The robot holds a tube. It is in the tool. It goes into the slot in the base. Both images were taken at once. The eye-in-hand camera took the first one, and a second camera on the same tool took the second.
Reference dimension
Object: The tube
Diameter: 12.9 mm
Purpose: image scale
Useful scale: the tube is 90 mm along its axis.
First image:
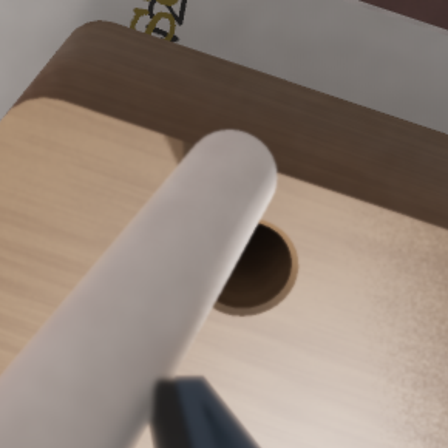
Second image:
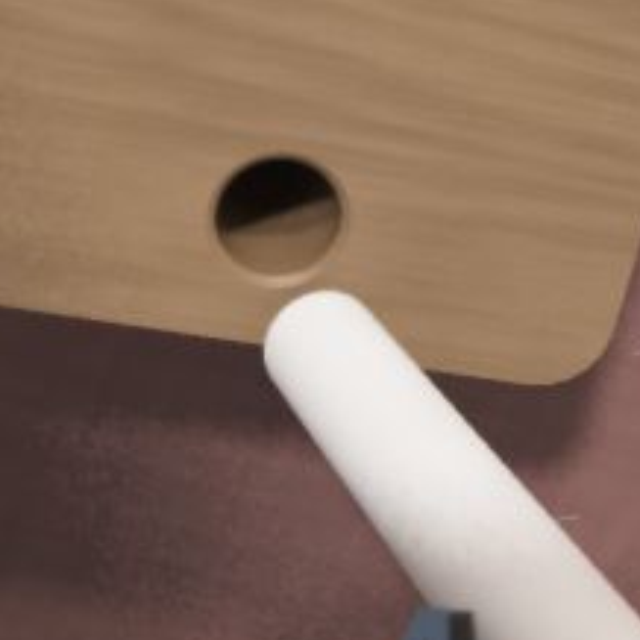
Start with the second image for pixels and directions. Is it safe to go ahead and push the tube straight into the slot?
Not yet. Tilt the tube's back end 12 degrees left, pivoting on its tip. Shift the tube 1 mm left and 15 mm closer to the camera. Then slide it straight in.
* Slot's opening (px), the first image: (243, 268)
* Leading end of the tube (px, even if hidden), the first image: (231, 174)
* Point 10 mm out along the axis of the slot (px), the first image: (243, 297)
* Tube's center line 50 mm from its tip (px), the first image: (121, 335)
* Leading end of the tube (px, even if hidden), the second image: (317, 342)
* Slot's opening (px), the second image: (279, 221)
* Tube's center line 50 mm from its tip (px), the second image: (494, 567)
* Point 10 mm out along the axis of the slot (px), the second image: (288, 257)
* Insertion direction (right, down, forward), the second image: [-0.16, -0.37, 0.92]
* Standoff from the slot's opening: 1 mm
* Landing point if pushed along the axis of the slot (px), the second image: (316, 337)
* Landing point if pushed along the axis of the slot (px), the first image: (231, 171)

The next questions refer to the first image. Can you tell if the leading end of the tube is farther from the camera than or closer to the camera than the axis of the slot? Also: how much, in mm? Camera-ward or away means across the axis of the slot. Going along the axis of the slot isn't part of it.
Closer, 15 mm

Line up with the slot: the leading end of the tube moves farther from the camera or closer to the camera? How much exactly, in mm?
Farther, 15 mm

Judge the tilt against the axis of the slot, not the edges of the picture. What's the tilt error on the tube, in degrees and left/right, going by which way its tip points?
12° right

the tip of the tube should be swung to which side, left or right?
left
